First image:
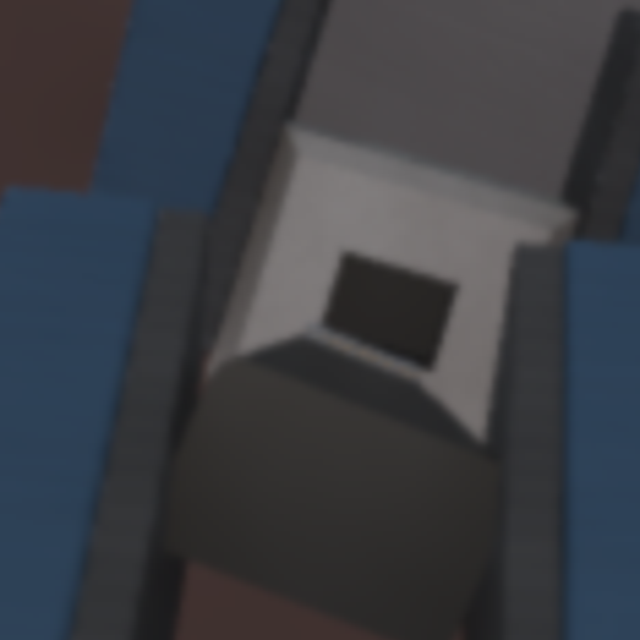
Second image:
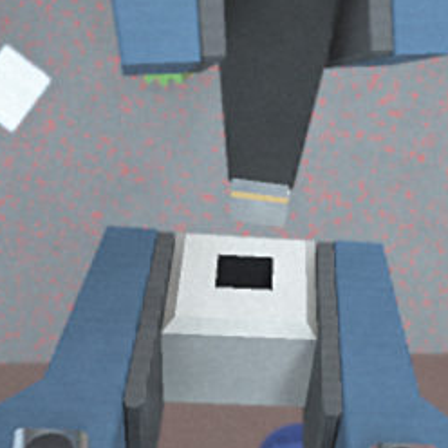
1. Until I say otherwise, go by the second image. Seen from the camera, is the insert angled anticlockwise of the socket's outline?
No

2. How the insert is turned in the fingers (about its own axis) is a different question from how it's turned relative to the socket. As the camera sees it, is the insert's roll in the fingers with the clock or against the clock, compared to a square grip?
with the clock

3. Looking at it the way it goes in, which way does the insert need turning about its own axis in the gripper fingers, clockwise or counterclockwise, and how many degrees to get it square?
17° counterclockwise

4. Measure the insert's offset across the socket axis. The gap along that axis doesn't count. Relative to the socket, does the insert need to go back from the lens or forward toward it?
Forward toward the lens, 3.8 mm.

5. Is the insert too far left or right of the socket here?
right
